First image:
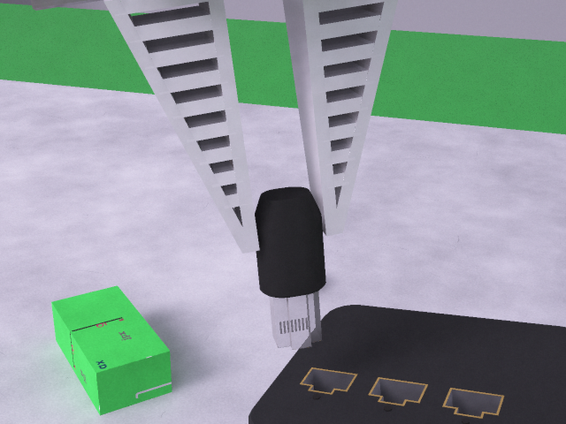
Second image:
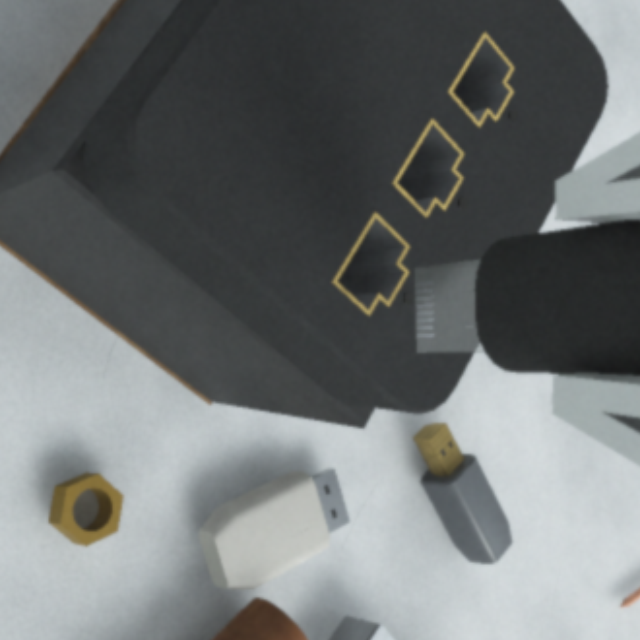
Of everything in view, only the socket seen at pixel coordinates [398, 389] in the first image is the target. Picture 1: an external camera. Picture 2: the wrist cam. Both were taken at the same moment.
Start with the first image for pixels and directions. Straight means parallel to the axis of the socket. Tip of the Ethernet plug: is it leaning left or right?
Left.

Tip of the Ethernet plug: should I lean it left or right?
Right.

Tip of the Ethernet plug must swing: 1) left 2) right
2

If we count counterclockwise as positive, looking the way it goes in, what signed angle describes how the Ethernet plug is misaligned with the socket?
36°

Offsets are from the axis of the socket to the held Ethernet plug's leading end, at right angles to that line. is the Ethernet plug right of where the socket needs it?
no

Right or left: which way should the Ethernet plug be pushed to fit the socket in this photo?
It should be pushed to the right.

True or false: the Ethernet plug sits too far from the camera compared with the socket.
True
